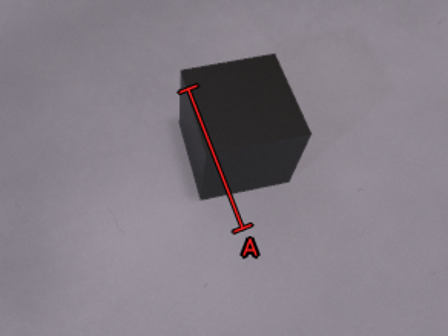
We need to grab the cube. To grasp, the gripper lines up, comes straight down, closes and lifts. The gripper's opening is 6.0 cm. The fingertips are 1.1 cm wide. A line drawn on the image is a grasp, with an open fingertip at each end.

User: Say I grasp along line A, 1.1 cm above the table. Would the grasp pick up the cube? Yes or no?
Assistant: Yes
